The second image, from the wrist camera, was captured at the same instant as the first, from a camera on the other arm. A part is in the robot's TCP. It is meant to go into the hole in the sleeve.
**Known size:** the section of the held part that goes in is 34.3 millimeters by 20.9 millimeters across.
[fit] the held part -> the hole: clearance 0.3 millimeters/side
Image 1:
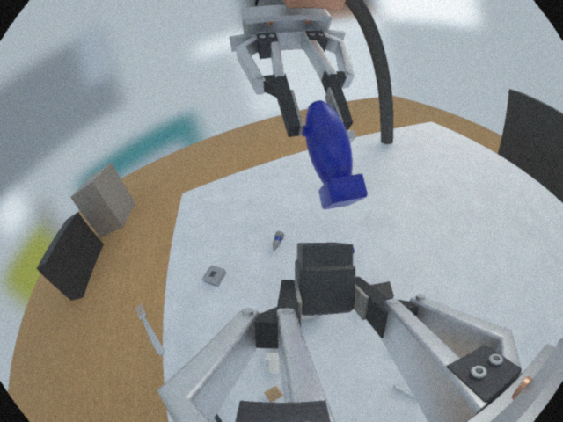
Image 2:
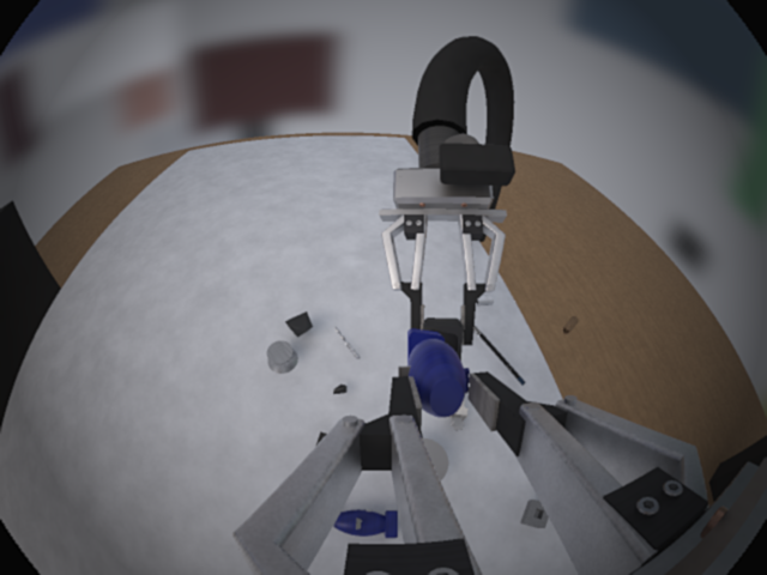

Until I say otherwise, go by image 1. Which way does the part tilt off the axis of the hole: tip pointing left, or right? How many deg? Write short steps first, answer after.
Tip at (342, 204)
50 mm back along its center line: (324, 130)
If it were straight, that would be at (337, 130)
The difference has a component of 12.9 px left
At about 1.49 px/mm, that's 12.9 / 1.49 = 8.7 mm
Its rear end leans asin(8.7 / 50) = 10° that way, so its tip points right
So: Right, 10°
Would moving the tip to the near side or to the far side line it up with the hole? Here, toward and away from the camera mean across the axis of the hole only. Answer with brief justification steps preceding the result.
Image 1: tip at (342, 204), hole at (321, 243)
Image 2: tip at (423, 354), hole at (442, 354)
Let g be the gap along the axis, d the offset away from image 1's camera, and s the offset to the right in image 1
s ≈ 13.4 mm
In image 1 it looks 23.3 mm out along the axis: 1.0 g + 0.04 d = 23.3
In image 2 it looks -0.9 mm out along the axis: 0.25 g + 0.9 d - 0.36 s = -0.9
Solving: g = 23.4 mm, d = -2.1 mm
So: Far side
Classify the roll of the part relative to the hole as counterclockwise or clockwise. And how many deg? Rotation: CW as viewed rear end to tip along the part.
Counterclockwise, 2°
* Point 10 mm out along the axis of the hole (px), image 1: (321, 227)
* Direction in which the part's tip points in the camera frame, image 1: [0.18, 0.98, -0.12]
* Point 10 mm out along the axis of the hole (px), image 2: (442, 357)
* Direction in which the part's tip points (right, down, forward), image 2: [0.01, -0.02, 1.00]
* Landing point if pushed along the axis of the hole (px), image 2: (425, 346)
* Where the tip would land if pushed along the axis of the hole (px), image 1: (343, 243)
